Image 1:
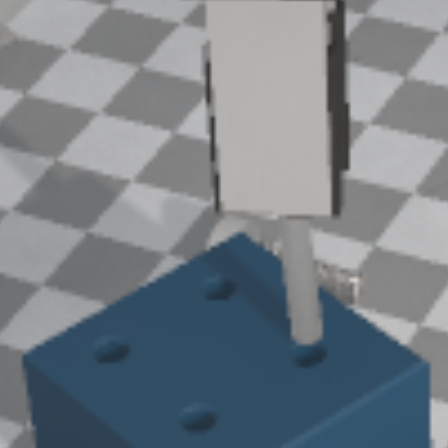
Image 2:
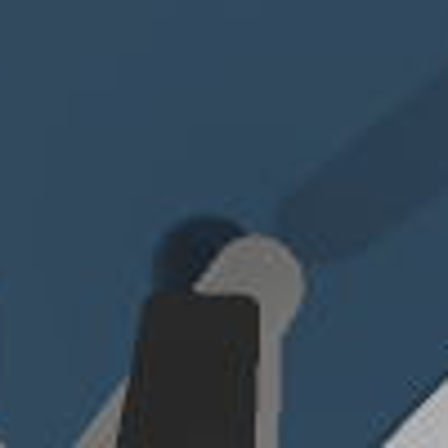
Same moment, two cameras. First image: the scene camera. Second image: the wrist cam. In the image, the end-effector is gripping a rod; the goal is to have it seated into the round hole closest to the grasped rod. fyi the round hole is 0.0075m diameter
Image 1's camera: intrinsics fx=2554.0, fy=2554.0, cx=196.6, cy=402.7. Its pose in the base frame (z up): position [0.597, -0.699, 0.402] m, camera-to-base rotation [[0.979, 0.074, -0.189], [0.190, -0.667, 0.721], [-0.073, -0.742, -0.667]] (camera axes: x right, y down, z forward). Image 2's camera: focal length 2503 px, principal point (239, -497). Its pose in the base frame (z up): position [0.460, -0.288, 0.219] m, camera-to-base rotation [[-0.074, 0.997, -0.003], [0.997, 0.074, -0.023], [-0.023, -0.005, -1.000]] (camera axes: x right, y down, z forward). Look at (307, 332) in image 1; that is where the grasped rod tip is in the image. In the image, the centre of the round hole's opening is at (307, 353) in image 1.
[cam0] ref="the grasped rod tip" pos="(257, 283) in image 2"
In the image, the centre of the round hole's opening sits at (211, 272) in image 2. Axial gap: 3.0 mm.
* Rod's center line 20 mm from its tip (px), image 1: (299, 271)
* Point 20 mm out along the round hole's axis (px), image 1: (303, 281)
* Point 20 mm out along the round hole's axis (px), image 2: (200, 368)
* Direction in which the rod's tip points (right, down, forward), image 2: [0.19, 0.03, 0.98]
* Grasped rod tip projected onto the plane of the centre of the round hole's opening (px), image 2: (257, 270)
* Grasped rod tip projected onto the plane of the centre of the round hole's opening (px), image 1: (307, 343)
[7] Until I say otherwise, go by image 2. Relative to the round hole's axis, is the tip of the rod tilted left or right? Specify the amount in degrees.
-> Unclear from this view: somewhere between 12 deg left and 16 deg right. I'd look again from closer, or from another side.
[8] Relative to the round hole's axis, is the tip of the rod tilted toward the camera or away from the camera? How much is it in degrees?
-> Hard to tell from this view: probably between 14 deg toward and 14 deg away. A closer look or another angle would help.
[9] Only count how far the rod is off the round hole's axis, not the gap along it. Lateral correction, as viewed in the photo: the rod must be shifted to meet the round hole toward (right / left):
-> Left
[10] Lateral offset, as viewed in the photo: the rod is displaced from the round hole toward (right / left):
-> Right
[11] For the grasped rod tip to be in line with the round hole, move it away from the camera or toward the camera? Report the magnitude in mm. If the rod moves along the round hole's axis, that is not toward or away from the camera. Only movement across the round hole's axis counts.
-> 0.5 mm away
